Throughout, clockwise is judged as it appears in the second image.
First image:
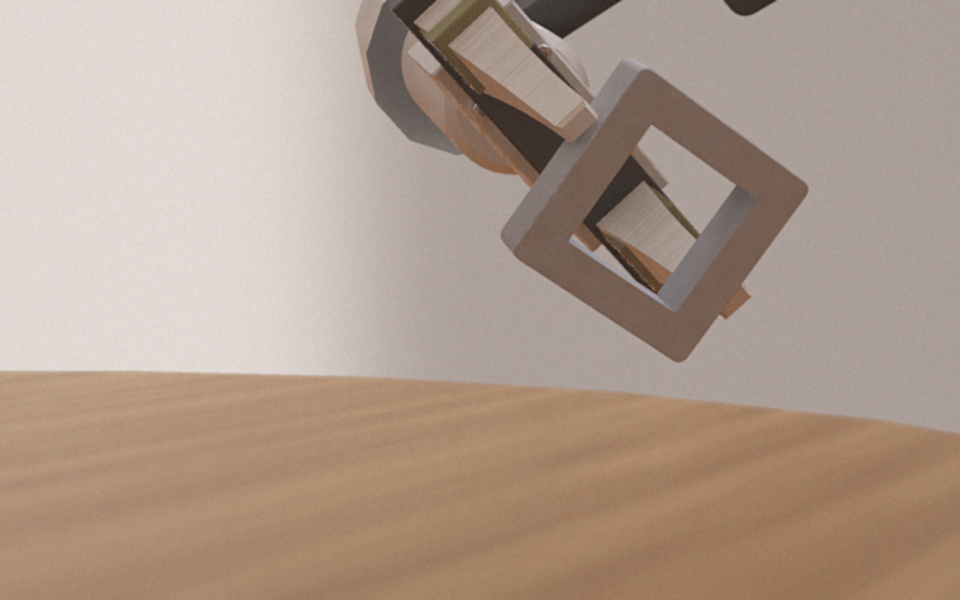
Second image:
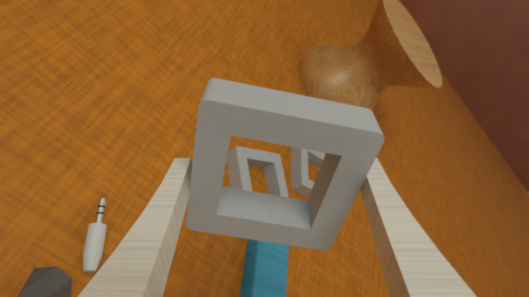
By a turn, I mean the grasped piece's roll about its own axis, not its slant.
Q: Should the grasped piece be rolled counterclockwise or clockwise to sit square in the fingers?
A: counterclockwise
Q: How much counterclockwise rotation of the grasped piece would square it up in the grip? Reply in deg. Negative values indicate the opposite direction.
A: 13
